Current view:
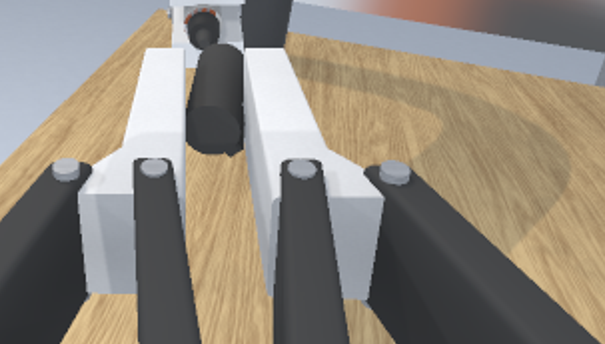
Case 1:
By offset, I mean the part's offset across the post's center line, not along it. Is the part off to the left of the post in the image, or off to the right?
It's off to the right.
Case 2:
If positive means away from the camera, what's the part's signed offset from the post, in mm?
+1.8 mm
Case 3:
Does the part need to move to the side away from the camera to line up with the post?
No
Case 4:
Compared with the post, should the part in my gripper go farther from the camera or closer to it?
It should go closer to the camera.
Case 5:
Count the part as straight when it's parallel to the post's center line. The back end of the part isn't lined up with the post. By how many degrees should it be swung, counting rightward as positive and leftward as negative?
+7.2°
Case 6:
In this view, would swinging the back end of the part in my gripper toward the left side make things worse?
Yes
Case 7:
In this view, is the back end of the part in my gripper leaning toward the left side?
Yes
